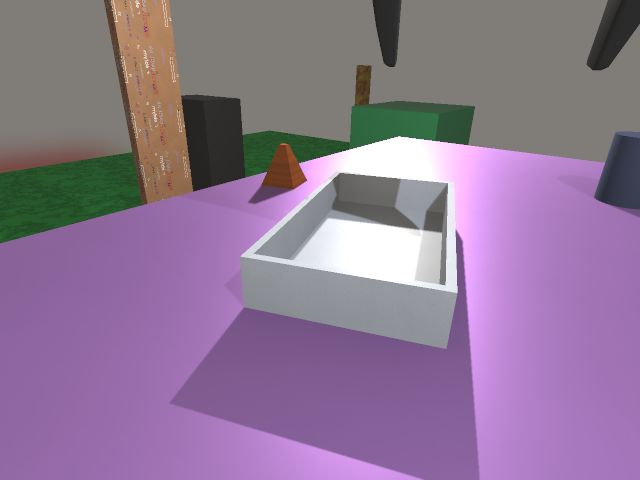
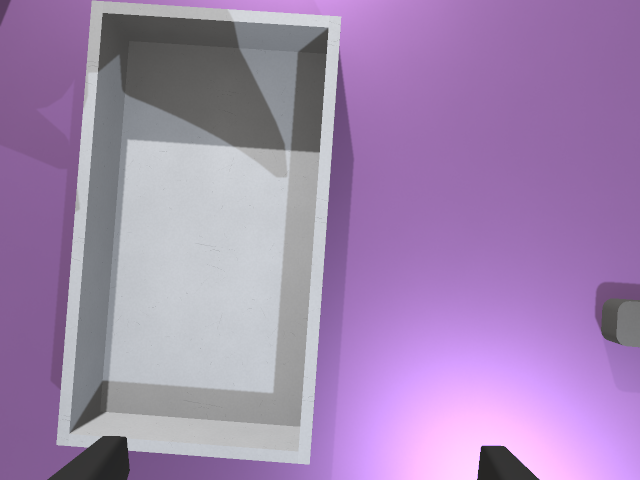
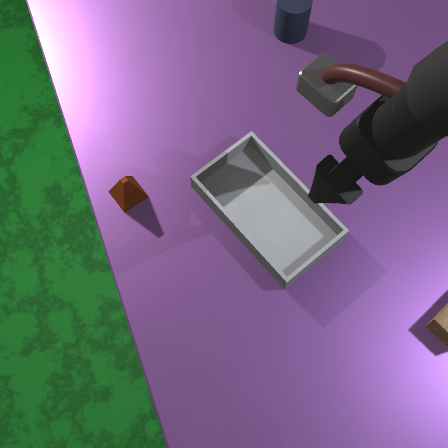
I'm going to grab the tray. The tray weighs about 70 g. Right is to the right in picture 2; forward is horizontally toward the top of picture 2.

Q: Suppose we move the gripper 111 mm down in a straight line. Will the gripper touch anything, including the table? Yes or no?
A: Yes
